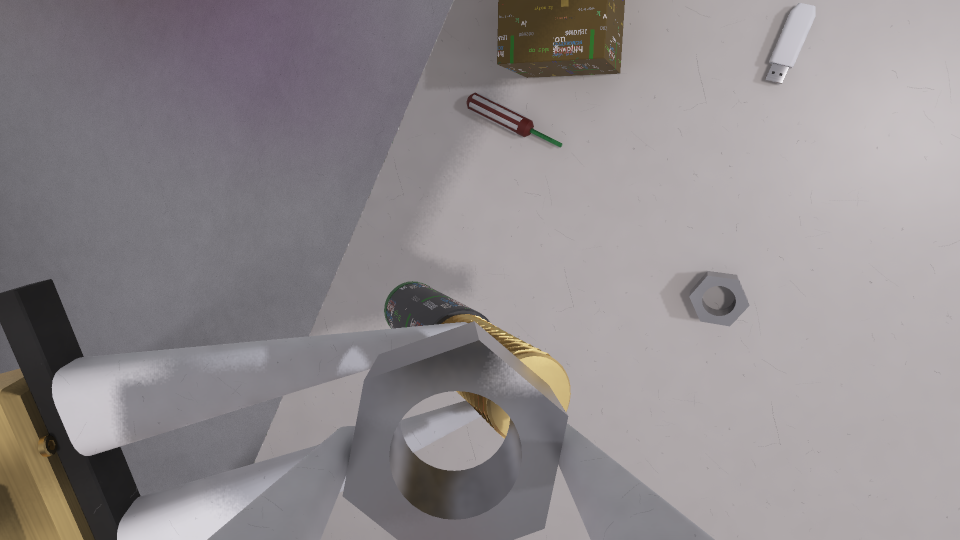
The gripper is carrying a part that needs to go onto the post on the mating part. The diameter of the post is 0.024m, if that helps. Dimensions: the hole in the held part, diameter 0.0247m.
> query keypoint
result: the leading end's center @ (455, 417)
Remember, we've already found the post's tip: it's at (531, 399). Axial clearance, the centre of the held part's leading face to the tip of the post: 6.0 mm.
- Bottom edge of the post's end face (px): (530, 440)
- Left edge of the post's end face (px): (490, 404)
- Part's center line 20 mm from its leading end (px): (456, 455)
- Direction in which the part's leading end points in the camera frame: [-0.05, -0.08, 1.00]
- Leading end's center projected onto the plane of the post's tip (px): (447, 408)
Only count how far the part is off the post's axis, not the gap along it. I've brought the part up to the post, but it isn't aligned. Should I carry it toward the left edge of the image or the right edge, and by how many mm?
The right edge, 22 mm
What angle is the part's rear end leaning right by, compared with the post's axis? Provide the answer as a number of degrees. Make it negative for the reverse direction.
-17
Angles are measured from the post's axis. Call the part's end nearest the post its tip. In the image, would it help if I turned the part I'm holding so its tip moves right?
No
